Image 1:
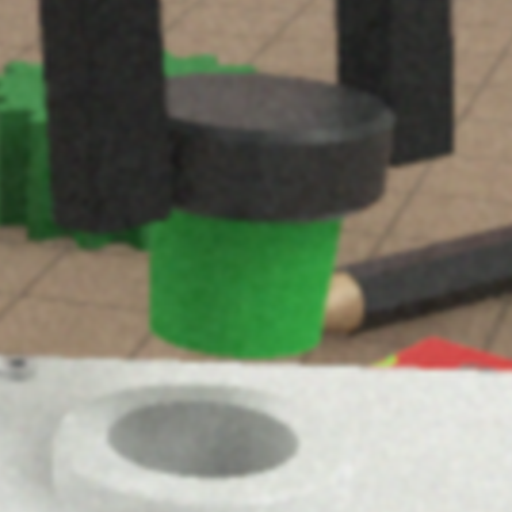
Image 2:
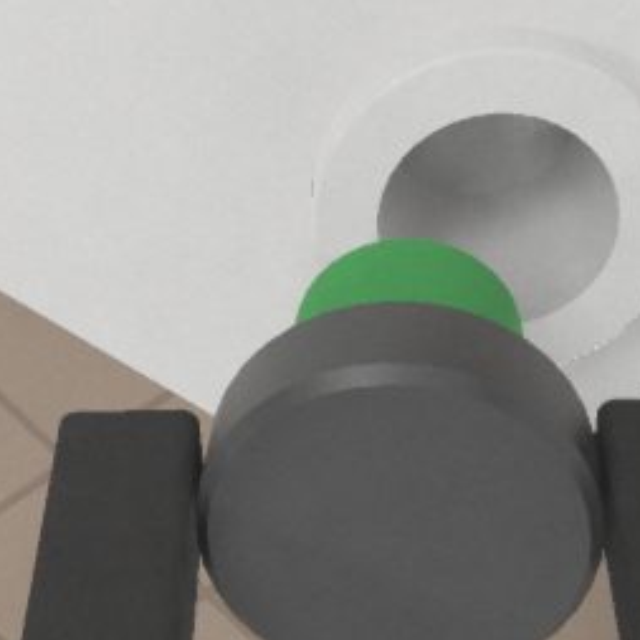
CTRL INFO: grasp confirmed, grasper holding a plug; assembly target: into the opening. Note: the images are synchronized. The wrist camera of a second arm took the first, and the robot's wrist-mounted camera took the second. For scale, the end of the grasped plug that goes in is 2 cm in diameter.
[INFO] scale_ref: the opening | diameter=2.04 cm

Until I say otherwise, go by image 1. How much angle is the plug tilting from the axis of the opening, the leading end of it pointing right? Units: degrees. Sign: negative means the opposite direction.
-2.3
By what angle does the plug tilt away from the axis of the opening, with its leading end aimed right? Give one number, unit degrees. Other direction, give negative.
-2.3
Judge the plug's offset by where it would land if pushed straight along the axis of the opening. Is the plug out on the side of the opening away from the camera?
Yes
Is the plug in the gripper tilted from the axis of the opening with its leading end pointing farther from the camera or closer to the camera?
closer
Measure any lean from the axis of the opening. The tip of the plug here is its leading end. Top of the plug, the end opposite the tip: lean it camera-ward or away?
Camera-ward
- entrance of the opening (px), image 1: [202, 438]
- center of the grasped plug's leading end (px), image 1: [233, 330]
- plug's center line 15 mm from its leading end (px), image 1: [247, 197]
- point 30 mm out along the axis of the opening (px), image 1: [218, 171]
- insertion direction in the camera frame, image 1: [0.04, 0.90, 0.43]
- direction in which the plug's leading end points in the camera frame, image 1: [-0.01, 0.92, 0.39]
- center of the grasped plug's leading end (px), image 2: [408, 336]
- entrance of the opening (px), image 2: [498, 223]
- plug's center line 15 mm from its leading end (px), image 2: [402, 448]
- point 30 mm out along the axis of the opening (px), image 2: [534, 431]
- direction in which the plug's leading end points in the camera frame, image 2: [0.06, -0.48, 0.88]
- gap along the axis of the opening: 9.0 mm
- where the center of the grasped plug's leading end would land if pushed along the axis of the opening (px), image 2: [404, 280]
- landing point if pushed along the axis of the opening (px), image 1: [229, 406]
